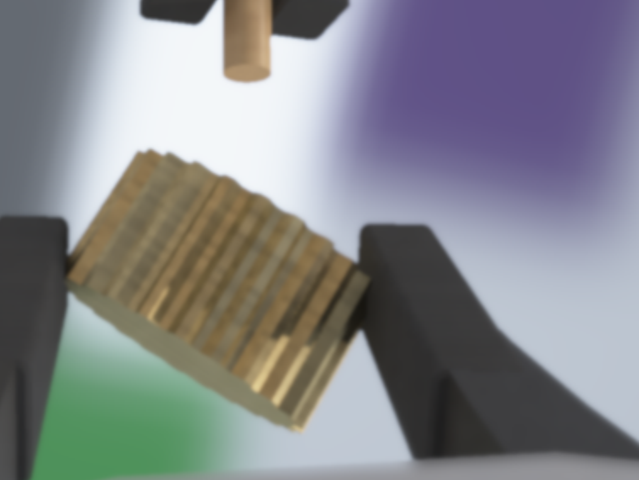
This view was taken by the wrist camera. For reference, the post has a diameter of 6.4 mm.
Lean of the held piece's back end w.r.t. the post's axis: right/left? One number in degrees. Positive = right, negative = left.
-31

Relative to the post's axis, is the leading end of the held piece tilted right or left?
Right

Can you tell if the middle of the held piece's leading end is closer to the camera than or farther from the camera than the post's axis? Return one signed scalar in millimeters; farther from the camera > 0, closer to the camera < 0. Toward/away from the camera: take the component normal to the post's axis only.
-0.1

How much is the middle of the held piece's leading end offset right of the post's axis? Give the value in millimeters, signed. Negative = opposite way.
0.6

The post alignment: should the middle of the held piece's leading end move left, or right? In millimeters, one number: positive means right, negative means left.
-0.6
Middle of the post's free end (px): [247, 74]
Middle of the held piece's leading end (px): [252, 228]
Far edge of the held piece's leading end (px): [253, 258]
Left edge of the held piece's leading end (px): [143, 165]
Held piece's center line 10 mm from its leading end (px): [211, 297]
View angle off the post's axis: 67°
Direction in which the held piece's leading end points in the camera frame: [0.53, -0.81, 0.25]
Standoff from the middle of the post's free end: 20.6 mm
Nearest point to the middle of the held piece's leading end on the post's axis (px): [247, 228]
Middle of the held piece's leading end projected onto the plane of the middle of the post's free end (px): [251, 74]
